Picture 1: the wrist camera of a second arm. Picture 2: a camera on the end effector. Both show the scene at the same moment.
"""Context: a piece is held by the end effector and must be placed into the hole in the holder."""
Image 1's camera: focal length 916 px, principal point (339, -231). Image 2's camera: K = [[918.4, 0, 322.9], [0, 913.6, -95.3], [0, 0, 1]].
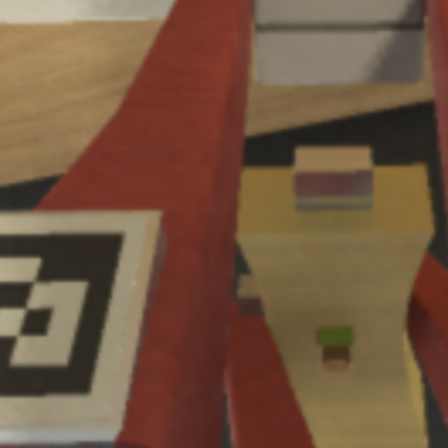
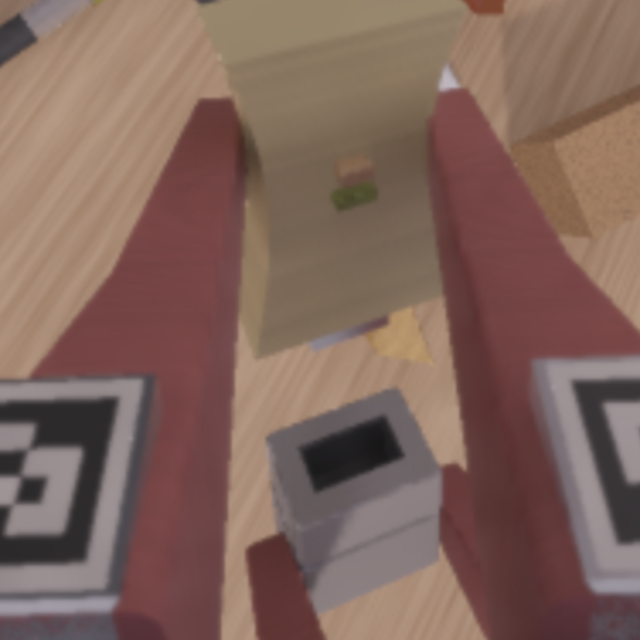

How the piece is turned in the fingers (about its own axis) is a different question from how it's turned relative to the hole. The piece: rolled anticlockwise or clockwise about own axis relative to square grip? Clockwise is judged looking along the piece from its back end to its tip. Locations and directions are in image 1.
anticlockwise
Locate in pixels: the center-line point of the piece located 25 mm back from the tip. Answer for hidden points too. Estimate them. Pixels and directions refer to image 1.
(335, 278)
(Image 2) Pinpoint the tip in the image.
(344, 325)
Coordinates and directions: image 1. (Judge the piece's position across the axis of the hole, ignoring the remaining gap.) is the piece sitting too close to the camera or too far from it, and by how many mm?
too far from the camera, 4 mm
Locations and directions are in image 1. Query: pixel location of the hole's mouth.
(340, 50)
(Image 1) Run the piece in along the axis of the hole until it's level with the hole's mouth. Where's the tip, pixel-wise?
(331, 35)
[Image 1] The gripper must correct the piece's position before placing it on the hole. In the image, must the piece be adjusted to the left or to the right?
To the right
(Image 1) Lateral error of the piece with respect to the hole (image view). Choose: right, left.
Left
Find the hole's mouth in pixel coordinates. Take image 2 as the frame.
(351, 452)
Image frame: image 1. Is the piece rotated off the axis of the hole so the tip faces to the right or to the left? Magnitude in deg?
0.1 degrees right
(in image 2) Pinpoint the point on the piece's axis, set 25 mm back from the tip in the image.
(338, 197)
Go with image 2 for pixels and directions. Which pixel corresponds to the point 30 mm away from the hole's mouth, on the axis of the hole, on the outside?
(344, 315)
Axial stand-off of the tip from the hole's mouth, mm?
23 mm
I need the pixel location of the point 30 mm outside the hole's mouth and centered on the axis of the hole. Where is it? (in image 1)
(342, 210)
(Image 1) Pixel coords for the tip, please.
(333, 159)
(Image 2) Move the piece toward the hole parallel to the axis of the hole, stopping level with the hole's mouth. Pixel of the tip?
(350, 428)
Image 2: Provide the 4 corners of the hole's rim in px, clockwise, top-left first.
(301, 448), (383, 417), (401, 455), (316, 489)
